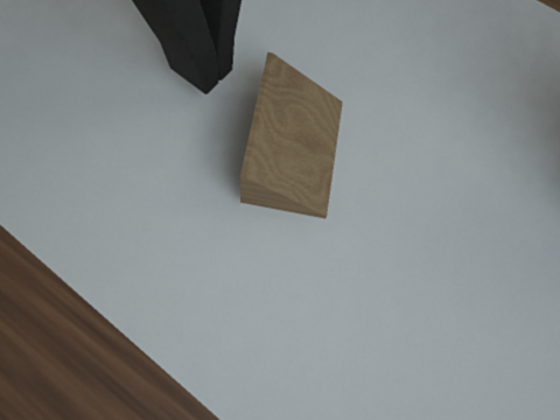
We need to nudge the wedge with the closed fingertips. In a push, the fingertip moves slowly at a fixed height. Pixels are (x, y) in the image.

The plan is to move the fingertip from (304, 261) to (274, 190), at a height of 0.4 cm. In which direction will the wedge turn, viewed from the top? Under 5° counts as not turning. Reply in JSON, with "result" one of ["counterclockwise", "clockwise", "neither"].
{"result": "clockwise"}
